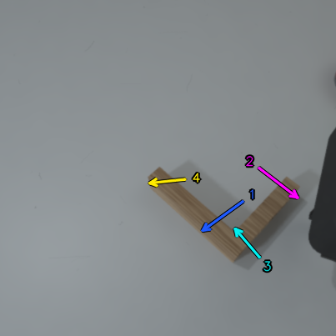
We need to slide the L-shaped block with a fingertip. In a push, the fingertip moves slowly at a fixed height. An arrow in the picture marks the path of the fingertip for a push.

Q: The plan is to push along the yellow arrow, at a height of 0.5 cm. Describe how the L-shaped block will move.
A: It slides, and turns counterclockwise by about 10° (seen from above).
